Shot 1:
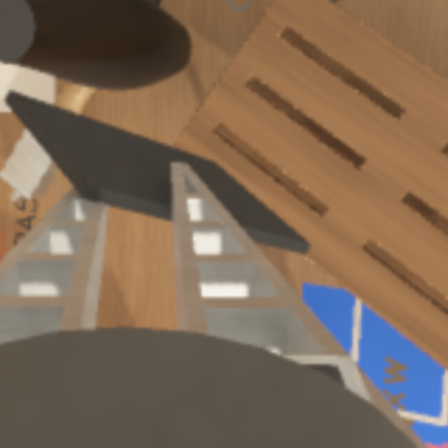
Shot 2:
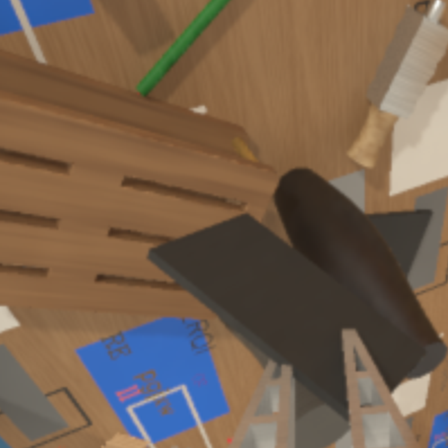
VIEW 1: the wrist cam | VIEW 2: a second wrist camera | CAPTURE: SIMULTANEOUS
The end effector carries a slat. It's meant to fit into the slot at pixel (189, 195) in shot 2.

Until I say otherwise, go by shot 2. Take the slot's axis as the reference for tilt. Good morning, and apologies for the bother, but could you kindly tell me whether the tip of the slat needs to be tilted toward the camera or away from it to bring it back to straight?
Away
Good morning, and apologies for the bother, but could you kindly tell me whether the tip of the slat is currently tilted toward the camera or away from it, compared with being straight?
Toward
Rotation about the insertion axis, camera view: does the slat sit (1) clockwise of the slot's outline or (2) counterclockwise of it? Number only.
2
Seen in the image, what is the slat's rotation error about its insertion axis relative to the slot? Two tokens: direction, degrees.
anticlockwise 6
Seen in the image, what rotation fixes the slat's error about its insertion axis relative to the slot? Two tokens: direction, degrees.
clockwise 6
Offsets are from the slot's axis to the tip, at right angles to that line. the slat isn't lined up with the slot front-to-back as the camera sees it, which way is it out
forward, toward the camera
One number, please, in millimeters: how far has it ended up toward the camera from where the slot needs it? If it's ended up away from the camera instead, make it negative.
+8.6 mm
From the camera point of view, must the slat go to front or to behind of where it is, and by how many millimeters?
To behind, 8.6 mm
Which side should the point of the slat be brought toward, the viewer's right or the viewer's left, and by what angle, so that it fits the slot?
The viewer's right, 21°
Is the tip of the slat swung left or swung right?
It's swung left.
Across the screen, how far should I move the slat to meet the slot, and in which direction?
2.9 mm to the right
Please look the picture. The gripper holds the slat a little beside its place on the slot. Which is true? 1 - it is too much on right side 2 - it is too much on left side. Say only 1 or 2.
2
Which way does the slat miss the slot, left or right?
left
